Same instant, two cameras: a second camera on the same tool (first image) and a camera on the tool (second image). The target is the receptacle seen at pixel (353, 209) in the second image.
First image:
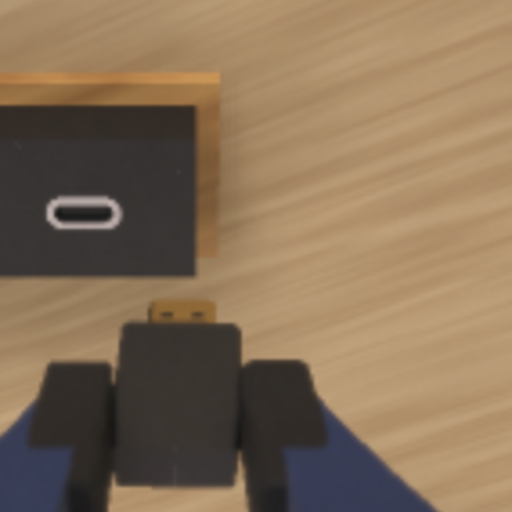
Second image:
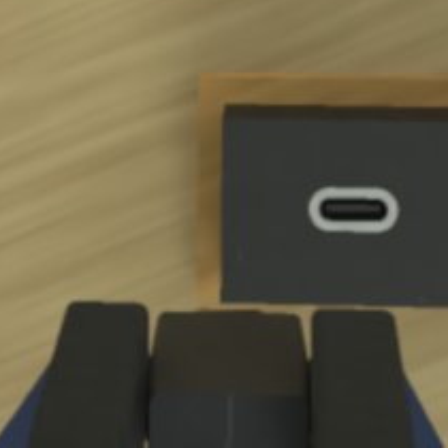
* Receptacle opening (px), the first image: [83, 213]
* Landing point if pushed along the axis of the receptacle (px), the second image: [235, 238]
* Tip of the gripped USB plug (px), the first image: [182, 306]
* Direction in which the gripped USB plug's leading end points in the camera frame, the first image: [0.02, -0.58, 0.81]
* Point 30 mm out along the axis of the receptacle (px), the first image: [64, 332]
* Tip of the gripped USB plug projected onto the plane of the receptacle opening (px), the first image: [183, 190]
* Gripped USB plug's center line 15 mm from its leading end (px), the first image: [178, 386]
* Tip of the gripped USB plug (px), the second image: [229, 321]
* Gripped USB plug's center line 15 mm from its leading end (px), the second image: [228, 374]
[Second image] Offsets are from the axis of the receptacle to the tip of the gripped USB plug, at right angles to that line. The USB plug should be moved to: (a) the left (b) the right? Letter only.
b
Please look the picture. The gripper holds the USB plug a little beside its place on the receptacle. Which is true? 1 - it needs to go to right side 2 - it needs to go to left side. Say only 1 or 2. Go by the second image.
1
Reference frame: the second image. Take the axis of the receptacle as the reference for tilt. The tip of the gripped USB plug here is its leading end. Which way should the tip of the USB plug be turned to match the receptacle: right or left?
Right
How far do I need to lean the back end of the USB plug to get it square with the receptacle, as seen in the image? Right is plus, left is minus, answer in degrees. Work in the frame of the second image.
-2°
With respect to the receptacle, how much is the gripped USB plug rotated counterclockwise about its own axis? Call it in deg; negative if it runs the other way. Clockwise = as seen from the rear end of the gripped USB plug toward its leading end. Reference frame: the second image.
0
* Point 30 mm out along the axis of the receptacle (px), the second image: [375, 284]
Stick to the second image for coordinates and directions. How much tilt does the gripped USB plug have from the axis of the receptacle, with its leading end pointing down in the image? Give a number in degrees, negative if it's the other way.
2
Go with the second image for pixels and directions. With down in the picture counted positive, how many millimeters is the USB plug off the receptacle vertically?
4 mm
